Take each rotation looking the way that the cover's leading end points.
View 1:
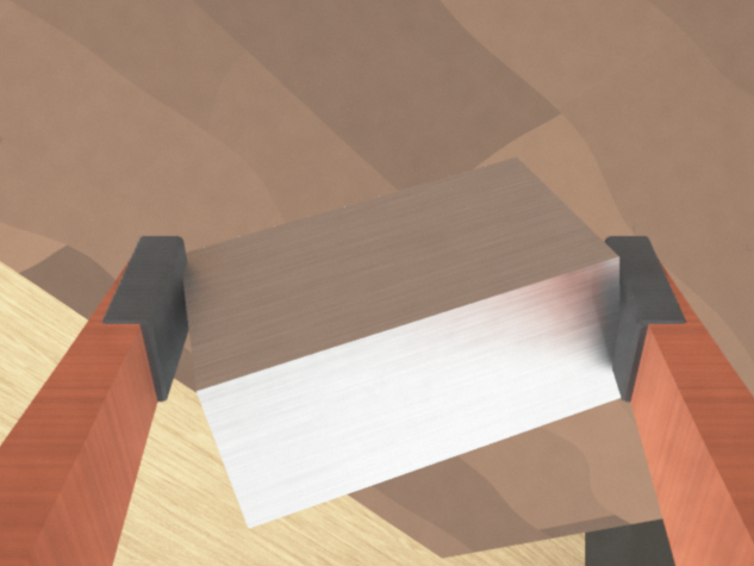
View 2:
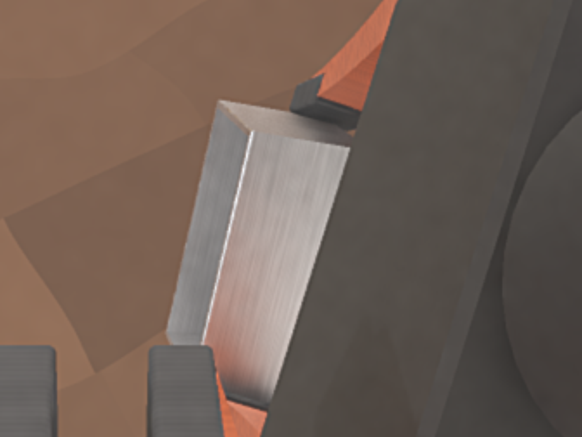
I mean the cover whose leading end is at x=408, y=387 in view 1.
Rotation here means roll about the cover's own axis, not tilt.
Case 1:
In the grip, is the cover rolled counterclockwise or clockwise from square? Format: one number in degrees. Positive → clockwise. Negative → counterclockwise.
-17
